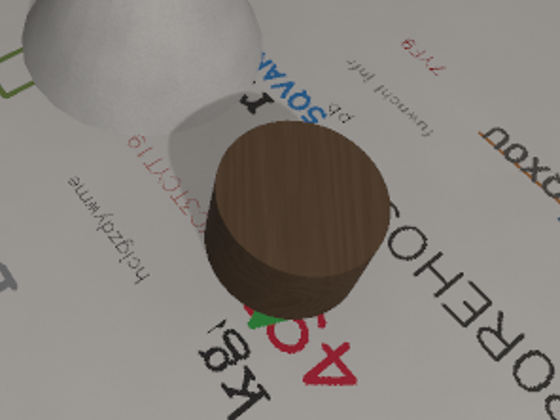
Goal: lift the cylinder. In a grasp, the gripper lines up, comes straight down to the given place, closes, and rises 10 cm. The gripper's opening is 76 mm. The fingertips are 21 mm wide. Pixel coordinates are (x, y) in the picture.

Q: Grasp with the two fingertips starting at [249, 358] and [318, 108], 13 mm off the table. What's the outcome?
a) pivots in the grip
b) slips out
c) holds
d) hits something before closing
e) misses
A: c
